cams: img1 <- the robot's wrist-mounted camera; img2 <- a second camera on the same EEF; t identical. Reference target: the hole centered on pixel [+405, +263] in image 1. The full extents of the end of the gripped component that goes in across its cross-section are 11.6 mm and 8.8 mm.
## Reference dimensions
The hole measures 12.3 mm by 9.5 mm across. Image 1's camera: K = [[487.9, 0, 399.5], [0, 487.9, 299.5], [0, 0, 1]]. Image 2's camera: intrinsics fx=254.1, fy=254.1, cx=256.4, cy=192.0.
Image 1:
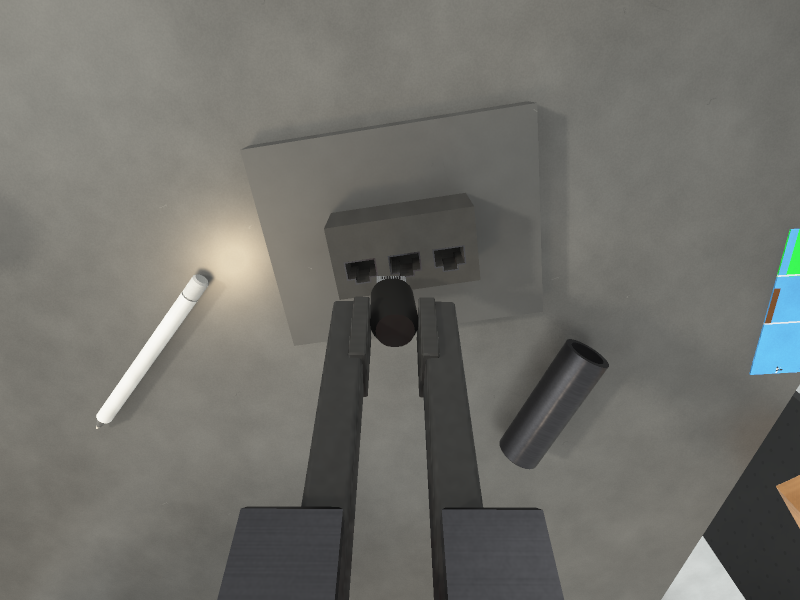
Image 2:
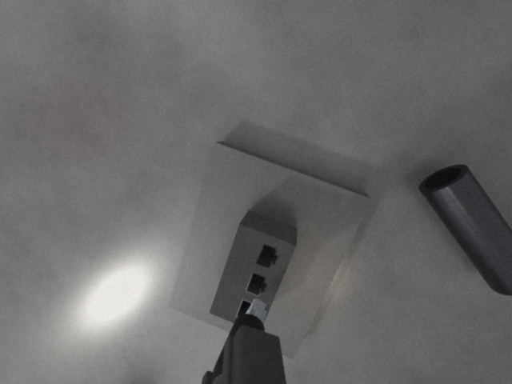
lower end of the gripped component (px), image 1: (390, 283)
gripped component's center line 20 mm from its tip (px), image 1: (392, 301)
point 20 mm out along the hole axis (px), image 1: (406, 281)
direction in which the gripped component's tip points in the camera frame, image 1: [-0.05, -0.35, 0.93]
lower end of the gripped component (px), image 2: (255, 308)
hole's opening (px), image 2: (255, 284)
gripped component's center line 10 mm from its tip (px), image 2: (251, 321)
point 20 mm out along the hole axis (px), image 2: (248, 308)
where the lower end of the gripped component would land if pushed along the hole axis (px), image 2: (258, 296)
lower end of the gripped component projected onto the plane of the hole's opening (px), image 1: (390, 274)

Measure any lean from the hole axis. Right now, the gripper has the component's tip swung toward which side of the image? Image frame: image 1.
Left

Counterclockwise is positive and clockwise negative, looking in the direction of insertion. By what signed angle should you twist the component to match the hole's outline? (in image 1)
+9°

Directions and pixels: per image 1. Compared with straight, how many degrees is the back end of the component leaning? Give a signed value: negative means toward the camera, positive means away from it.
-4°

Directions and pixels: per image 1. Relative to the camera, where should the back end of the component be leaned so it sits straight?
Away from the camera

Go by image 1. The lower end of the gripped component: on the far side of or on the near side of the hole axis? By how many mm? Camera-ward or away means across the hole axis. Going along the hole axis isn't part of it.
5 mm to the far side

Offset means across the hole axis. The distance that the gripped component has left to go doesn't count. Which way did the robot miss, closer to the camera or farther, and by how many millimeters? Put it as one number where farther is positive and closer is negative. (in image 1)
+5 mm
